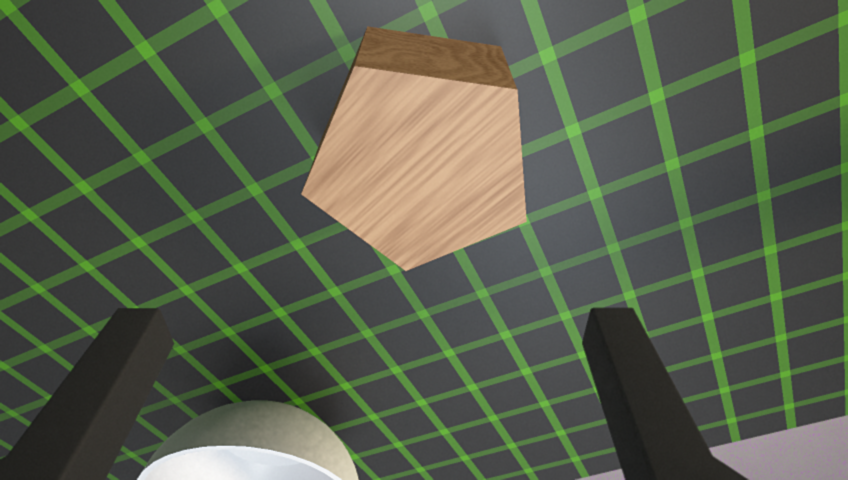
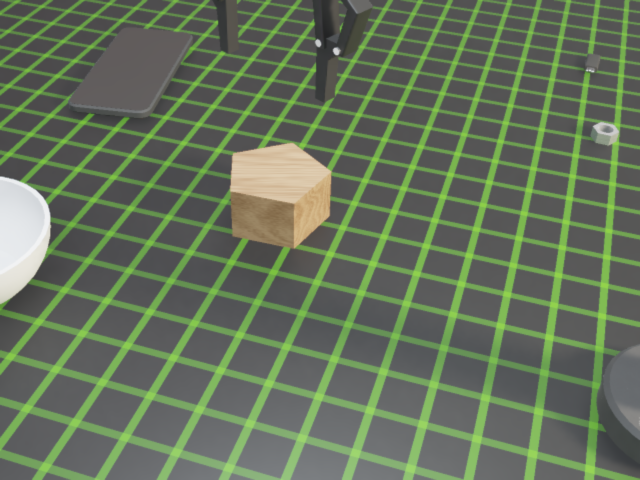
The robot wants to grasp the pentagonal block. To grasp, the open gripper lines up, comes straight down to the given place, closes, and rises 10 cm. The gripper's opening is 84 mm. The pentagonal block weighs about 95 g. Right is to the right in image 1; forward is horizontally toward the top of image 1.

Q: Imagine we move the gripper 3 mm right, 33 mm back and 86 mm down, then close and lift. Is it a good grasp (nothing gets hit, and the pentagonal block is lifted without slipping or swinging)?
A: No.

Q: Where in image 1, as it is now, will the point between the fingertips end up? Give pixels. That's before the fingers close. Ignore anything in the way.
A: (406, 219)

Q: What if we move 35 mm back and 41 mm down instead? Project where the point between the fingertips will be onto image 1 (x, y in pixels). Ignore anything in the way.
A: (392, 311)
